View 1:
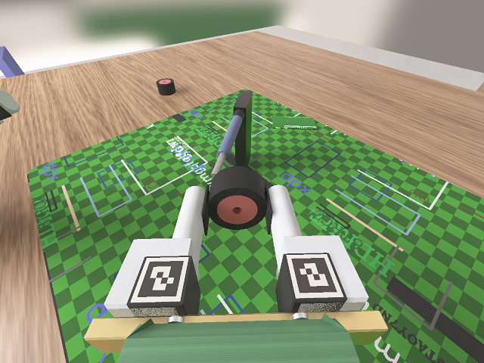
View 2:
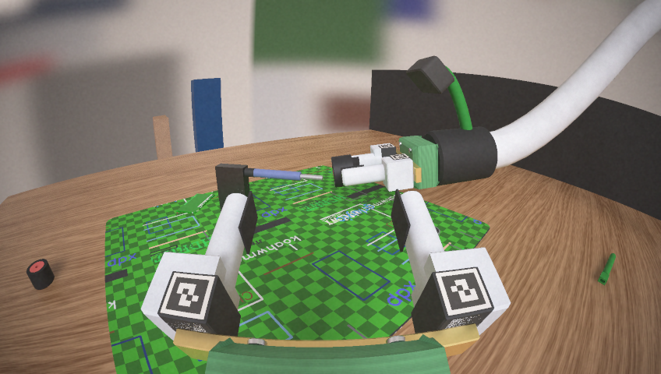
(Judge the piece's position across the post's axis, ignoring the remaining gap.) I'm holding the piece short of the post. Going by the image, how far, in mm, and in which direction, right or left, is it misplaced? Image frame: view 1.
16 mm, right
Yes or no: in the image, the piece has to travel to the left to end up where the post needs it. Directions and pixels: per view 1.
Yes
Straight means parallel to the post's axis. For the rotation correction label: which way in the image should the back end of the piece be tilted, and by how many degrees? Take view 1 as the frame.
Left, 9°
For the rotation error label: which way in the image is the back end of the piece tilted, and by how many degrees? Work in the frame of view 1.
Right, 9°
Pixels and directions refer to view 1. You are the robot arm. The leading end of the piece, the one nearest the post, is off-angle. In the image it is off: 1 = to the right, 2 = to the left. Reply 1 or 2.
2
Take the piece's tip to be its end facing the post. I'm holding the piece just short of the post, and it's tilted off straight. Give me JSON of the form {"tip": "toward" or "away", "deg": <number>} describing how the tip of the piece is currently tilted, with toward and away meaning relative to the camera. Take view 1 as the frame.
{"tip": "away", "deg": 12}
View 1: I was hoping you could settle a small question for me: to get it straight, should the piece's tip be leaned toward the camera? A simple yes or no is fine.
Yes
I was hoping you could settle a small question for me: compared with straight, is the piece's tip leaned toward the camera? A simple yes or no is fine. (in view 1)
No
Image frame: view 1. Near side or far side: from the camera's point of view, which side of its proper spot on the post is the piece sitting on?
Near side
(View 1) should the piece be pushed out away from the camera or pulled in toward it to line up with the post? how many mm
pushed out away from the camera, 6 mm
